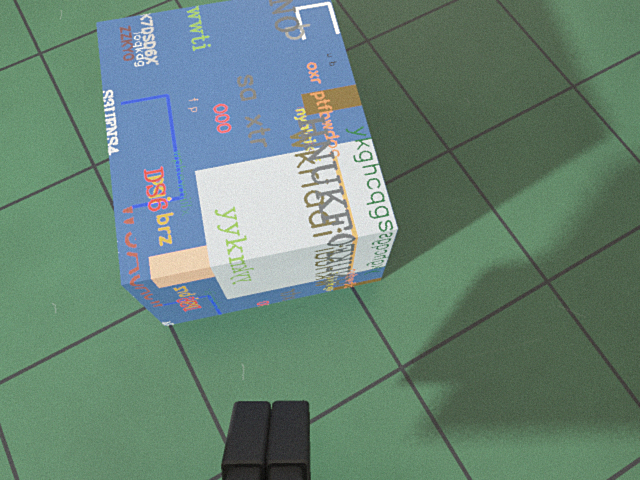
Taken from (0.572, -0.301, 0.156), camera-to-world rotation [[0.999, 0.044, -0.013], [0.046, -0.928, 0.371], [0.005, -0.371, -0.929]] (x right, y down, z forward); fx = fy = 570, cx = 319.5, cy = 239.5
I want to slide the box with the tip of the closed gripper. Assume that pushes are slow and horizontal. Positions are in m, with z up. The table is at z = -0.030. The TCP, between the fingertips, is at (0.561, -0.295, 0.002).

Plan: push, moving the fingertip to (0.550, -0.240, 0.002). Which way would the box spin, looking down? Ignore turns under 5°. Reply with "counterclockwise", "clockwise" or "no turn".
no turn

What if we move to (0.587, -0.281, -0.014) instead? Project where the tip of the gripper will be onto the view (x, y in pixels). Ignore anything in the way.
(371, 394)

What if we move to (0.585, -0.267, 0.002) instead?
(367, 334)
